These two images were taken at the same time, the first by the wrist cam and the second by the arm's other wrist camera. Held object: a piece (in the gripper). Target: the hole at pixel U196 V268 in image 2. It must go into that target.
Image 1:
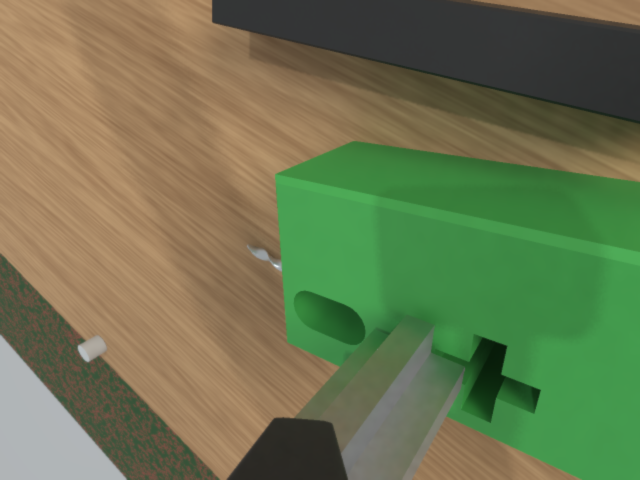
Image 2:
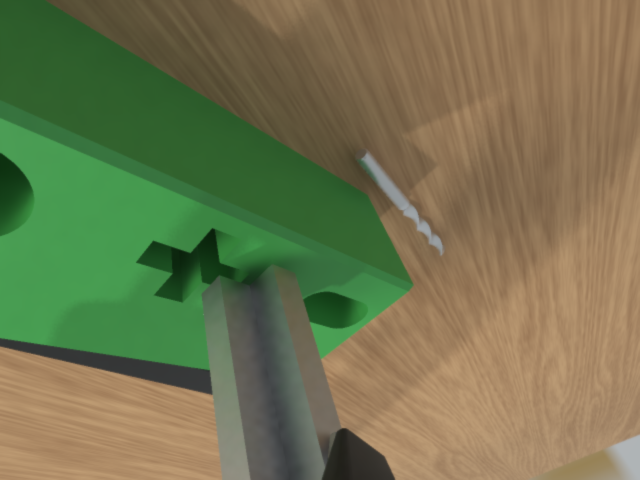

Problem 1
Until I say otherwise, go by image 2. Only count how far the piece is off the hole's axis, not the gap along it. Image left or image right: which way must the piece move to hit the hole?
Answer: Image left

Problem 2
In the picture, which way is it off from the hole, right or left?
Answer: right

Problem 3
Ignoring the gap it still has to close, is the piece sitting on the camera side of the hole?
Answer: No
